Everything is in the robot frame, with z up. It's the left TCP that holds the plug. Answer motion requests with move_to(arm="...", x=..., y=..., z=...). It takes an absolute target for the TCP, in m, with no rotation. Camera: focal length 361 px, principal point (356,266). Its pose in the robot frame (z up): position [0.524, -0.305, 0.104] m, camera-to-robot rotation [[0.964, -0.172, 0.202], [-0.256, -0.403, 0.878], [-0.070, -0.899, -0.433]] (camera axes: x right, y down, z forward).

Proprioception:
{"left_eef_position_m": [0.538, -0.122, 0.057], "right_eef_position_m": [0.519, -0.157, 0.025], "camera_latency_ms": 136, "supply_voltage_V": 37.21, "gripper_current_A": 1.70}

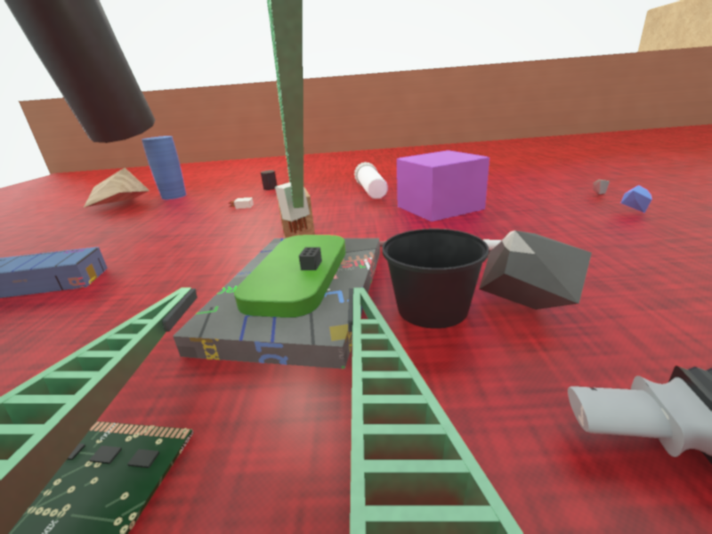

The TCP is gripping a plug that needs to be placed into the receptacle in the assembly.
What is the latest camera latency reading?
136 ms

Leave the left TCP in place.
move_to(arm="left", x=0.538, y=-0.122, z=0.057)
